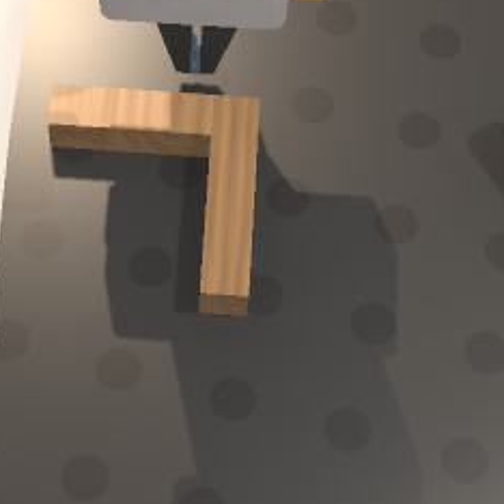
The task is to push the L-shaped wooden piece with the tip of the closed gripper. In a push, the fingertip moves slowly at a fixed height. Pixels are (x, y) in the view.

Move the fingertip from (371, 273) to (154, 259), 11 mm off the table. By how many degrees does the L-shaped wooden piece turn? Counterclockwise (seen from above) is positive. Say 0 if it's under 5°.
-37
